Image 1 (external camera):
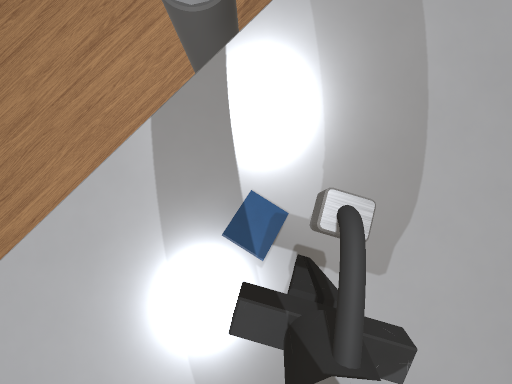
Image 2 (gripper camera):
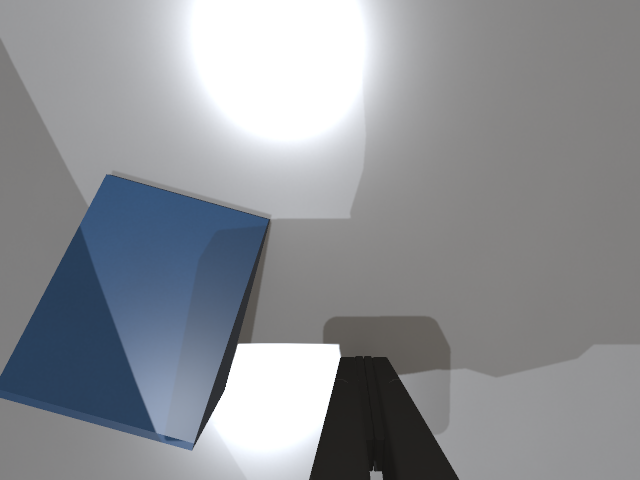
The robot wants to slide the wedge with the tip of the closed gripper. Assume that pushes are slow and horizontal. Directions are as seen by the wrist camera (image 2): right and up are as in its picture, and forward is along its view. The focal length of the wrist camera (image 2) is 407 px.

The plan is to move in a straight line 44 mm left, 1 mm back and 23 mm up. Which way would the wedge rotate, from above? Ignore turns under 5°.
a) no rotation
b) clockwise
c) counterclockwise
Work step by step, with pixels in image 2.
The push goes from [362, 369] to [217, 294].
In image 2, it goes mostly left.
The center of mass is at [148, 319]. Projected to the push's height, it's at [157, 313].
The push's line passes above the center of mass.
Pushing left, above the center of mass, turns it counterclockwise.
Answer: c

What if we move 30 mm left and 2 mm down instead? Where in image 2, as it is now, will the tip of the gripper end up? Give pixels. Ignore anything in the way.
[263, 376]

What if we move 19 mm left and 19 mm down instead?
[299, 431]

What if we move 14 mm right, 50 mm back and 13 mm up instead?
[467, 386]
